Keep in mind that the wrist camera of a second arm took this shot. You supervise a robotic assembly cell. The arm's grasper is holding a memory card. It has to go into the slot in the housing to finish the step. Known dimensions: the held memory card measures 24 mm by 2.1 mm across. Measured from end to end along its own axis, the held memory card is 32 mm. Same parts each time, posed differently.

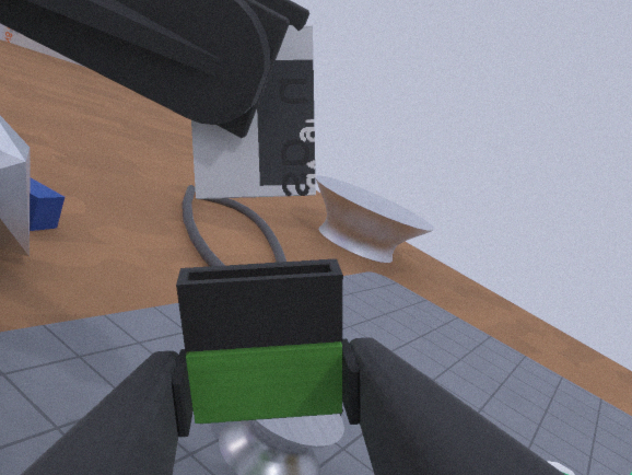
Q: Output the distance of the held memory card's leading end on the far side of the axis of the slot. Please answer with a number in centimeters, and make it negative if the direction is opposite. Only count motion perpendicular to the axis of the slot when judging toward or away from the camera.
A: 1.62

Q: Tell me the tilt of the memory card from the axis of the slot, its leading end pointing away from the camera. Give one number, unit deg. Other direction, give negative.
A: -15

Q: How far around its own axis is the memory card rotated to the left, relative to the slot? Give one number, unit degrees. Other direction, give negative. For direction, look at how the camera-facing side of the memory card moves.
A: -1
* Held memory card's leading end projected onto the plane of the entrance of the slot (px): (258, 240)
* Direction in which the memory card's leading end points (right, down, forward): [0.03, 0.98, 0.19]
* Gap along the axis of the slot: 0.93 cm

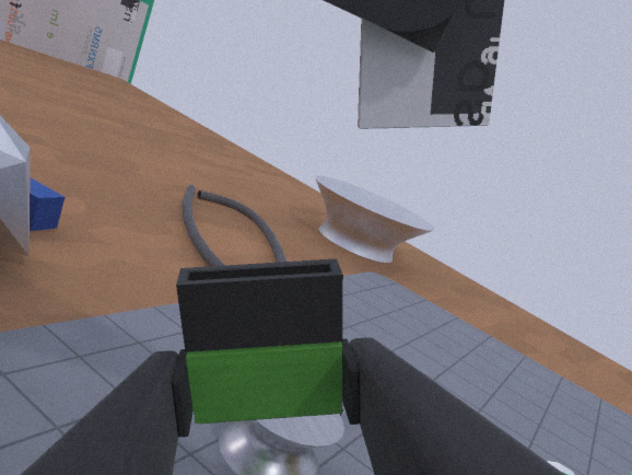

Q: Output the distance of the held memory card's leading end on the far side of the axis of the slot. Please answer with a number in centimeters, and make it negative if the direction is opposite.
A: 1.53

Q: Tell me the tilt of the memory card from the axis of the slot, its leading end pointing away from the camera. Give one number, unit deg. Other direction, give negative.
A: -3

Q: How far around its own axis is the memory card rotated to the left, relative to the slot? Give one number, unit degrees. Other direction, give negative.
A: 0
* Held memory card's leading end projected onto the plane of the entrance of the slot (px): (415, 241)
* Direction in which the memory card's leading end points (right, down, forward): [0.02, 0.92, 0.40]
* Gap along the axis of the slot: 2.24 cm

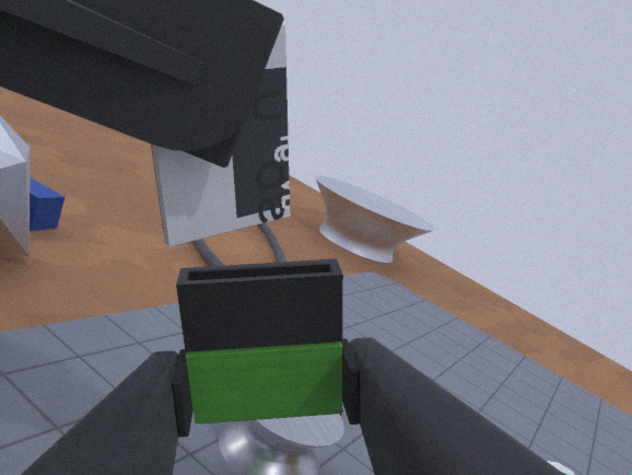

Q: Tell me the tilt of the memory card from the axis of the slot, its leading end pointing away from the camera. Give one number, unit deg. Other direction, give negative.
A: 2

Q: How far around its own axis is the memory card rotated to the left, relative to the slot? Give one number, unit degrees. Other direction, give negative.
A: -30
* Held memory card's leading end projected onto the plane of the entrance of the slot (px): (234, 272)
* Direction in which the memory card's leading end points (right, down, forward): [0.03, 0.88, 0.47]
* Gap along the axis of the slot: 0.83 cm

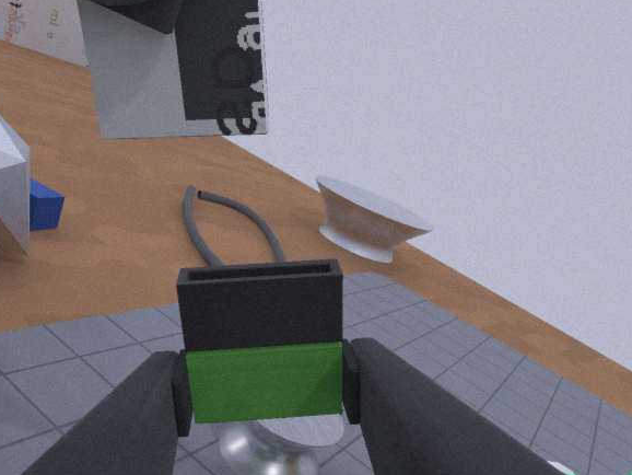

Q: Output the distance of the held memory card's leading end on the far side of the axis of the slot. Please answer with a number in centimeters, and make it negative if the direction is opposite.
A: -1.29

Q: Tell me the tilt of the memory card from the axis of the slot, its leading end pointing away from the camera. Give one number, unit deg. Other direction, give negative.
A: -2

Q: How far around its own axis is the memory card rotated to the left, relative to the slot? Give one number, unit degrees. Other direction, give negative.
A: 14
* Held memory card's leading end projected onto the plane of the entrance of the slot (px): (204, 307)
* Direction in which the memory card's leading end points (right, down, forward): [0.06, 0.91, 0.40]
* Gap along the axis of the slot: 2.68 cm

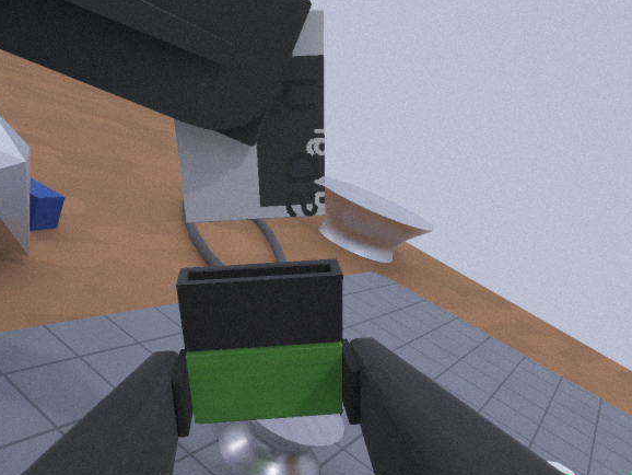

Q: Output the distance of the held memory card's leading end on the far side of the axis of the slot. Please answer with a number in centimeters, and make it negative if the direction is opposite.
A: 0.00

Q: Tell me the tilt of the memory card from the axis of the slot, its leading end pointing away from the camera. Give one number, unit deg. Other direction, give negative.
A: 0

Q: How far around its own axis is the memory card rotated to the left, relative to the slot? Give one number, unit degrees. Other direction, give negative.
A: 0
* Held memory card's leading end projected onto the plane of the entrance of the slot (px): (259, 271)
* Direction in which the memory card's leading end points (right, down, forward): [0.04, 0.90, 0.44]
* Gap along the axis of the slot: 1.02 cm
